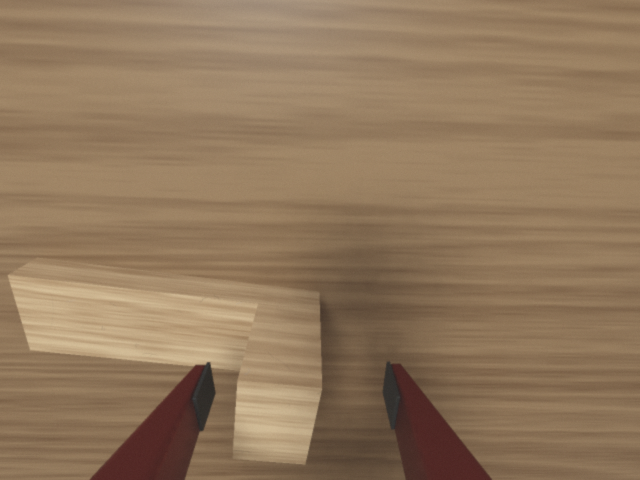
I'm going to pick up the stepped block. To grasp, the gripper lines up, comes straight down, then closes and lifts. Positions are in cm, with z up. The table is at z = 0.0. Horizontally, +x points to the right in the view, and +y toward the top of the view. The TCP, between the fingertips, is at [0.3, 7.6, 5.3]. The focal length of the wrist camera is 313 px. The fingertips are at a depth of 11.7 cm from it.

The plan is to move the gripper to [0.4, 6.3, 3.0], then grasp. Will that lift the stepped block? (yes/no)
yes

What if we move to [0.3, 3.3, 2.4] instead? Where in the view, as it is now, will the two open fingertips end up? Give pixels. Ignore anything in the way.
[241, 394] and [365, 393]

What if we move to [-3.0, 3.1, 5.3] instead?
[152, 455] and [301, 453]

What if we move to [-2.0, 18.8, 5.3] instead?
[41, 18] and [327, 24]
